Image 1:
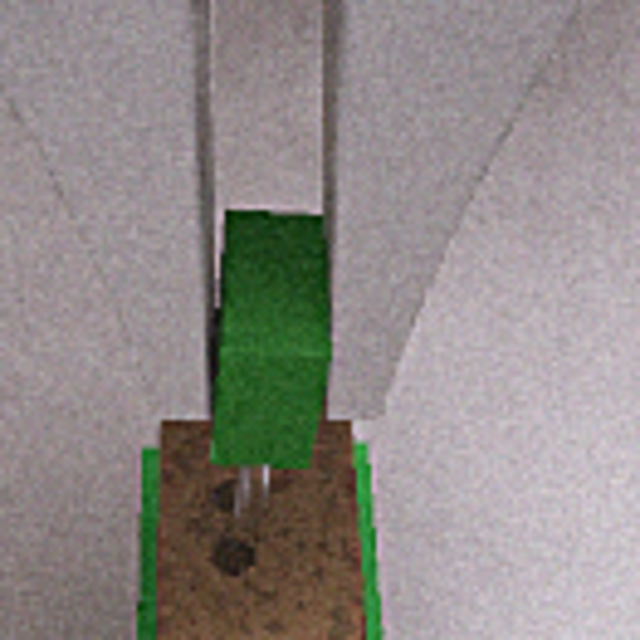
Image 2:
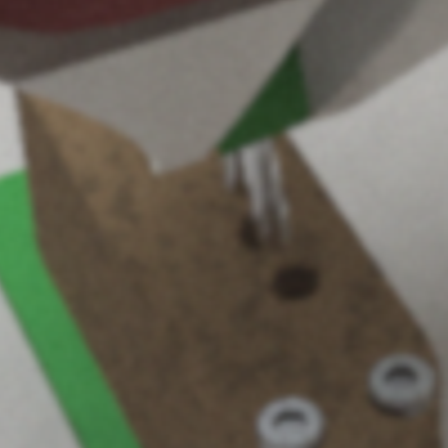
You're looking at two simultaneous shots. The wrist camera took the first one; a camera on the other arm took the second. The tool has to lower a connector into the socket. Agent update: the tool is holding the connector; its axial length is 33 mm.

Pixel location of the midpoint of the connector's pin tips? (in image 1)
(247, 488)

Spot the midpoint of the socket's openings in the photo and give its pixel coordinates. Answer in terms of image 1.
(233, 523)

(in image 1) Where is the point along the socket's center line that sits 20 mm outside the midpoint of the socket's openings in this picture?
(228, 410)

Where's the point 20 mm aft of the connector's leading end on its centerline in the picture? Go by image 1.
(263, 369)

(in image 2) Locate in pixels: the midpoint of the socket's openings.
(277, 254)

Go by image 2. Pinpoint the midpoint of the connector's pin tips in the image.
(258, 211)

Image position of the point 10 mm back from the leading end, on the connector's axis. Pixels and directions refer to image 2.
(243, 134)

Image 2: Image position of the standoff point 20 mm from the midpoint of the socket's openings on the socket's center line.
(266, 98)

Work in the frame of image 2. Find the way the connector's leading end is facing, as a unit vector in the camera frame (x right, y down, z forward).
[0.10, 0.83, 0.54]

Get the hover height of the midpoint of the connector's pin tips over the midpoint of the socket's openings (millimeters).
6.5

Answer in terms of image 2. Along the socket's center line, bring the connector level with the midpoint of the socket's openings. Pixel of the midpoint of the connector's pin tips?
(262, 260)

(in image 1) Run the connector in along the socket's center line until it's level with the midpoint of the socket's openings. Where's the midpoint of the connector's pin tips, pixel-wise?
(248, 522)

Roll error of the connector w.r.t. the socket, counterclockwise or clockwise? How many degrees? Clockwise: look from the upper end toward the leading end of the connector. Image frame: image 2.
1° clockwise

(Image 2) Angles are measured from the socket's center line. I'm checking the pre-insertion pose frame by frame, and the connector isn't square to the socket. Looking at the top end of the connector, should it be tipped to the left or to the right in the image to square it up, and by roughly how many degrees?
To the right, about 5°

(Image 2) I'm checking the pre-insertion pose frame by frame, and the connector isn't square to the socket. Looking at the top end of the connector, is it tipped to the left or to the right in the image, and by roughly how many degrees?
To the left, about 5°

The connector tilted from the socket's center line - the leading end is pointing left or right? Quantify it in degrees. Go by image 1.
5° left

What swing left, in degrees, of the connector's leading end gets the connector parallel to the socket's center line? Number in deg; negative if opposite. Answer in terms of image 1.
-5
